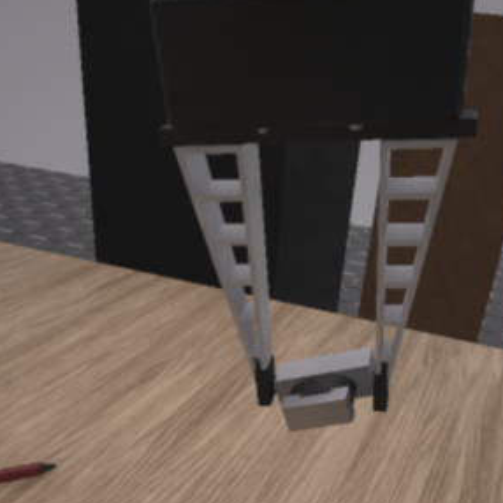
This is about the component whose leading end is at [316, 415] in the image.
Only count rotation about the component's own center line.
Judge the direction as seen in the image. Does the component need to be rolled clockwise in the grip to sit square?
Yes
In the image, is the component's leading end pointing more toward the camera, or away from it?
Toward
